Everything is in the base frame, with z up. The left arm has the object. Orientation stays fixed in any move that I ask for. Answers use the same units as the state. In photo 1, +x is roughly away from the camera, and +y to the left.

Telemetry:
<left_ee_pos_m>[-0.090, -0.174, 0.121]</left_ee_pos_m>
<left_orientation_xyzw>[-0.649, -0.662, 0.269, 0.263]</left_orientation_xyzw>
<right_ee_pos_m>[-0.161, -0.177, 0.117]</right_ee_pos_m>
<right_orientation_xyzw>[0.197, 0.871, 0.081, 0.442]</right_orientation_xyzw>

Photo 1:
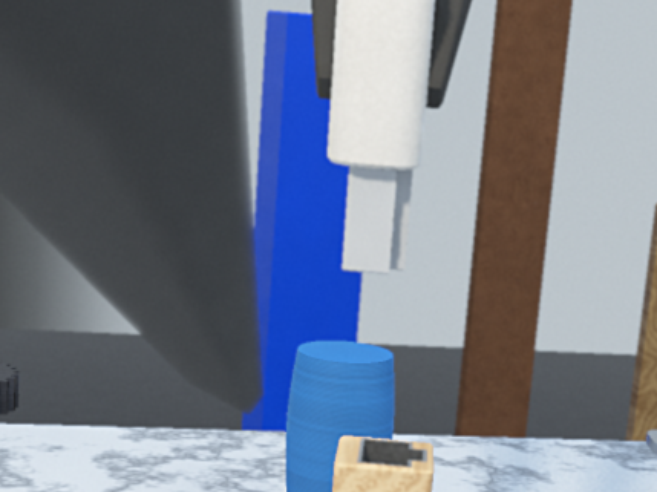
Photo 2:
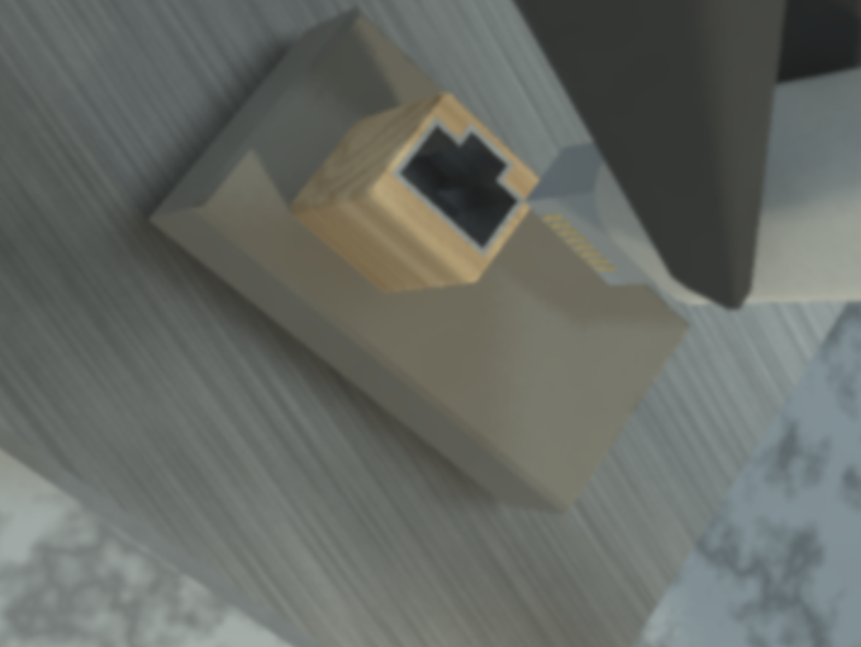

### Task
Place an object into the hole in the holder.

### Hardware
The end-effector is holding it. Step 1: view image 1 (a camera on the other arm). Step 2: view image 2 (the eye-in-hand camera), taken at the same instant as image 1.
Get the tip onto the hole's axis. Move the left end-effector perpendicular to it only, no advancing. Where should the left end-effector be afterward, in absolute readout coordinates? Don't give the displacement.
[-0.087, -0.179, 0.121]

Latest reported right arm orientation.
[0.197, 0.871, 0.081, 0.442]

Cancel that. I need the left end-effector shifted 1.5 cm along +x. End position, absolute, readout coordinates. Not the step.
[-0.075, -0.174, 0.121]
